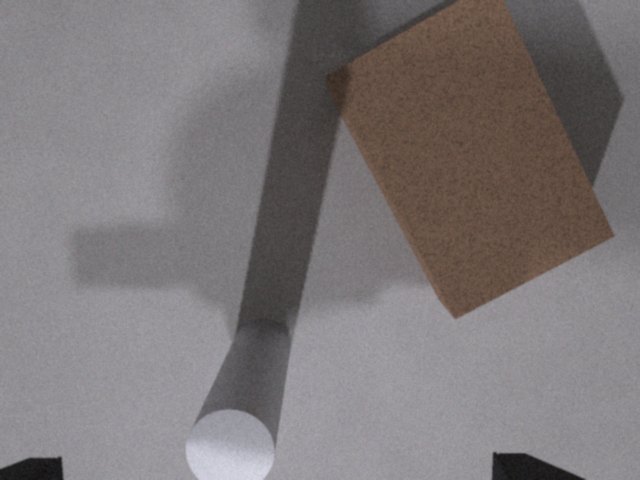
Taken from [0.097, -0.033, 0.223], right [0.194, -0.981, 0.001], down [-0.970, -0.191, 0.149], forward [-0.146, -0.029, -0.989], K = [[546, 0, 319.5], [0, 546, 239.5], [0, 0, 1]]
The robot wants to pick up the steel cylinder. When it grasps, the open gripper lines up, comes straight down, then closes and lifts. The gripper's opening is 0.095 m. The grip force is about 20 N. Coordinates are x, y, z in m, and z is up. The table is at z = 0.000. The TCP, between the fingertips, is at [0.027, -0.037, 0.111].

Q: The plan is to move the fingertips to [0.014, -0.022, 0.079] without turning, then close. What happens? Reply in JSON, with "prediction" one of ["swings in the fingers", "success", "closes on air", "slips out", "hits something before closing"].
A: {"prediction": "success"}
